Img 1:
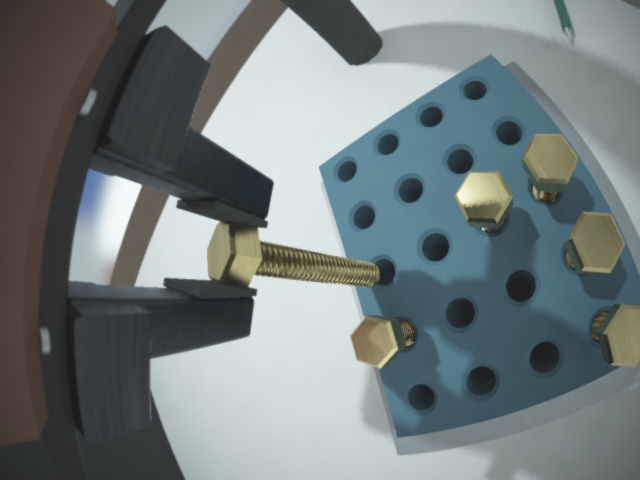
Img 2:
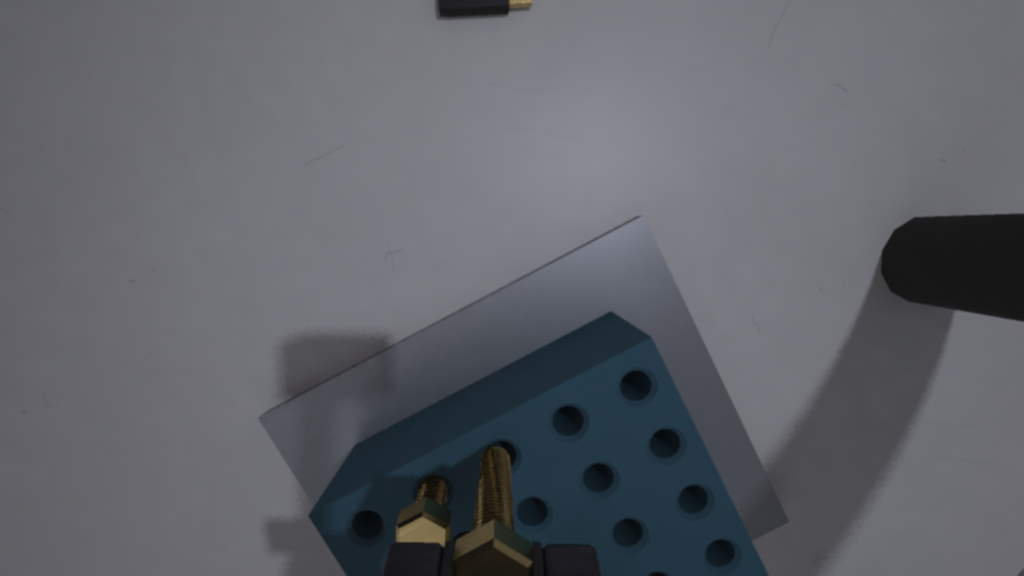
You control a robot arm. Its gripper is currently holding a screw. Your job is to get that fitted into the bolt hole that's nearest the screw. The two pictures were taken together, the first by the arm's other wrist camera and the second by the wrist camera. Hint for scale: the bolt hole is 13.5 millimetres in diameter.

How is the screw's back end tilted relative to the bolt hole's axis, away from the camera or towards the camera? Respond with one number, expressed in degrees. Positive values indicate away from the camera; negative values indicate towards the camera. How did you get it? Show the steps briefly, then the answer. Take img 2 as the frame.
If it were straight, the screw would be seen about 28° from end-on
It's seen about 21° from end-on
Its back end leans 28 - 21 = 7° towards the camera, so its leading end points away from the camera
Answer: -7

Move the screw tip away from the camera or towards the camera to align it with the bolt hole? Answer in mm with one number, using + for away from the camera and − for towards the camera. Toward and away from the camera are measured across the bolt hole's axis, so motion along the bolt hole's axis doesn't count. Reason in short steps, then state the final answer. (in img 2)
Img 2: leading end at (495, 460), bolt hole at (500, 458)
Img 1: leading end at (369, 274), bolt hole at (381, 272)
Let g be the gap along the axis, d the offset away from img 2's camera, and s the offset to the right in img 2
s ≈ -2.2 mm
In img 2 it looks 0.8 mm out along the axis: 0.47 g + 0.88 d + 0.01 s = 0.8
In img 1 it looks 5.1 mm out along the axis: 0.45 g - 0.89 d + 0.1 s = 5.1
Solving: g = 6.6 mm, d = -2.6 mm
Answer: +2.6
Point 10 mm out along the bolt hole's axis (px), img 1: (371, 270)
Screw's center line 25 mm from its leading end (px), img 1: (334, 269)
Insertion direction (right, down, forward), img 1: [0.62, 0.19, 0.76]
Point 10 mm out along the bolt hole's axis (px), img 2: (501, 470)
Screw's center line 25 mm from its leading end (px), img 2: (494, 488)
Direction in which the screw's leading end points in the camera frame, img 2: [-0.03, 0.01, 1.00]
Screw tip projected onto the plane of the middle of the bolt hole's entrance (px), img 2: (495, 452)
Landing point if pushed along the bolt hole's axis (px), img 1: (376, 276)

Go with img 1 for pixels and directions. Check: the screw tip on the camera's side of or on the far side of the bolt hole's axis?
Far side

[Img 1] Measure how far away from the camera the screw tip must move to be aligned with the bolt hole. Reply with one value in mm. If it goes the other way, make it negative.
-2.4

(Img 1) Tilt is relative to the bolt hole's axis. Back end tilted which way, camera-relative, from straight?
Away from the camera.

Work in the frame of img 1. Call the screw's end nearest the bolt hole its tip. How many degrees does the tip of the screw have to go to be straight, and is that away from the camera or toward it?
7°, away from the camera

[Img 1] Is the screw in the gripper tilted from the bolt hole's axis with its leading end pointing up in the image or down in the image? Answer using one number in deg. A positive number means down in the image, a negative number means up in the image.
-1

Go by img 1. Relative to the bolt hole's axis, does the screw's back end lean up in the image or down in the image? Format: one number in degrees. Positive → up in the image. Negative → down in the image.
-1
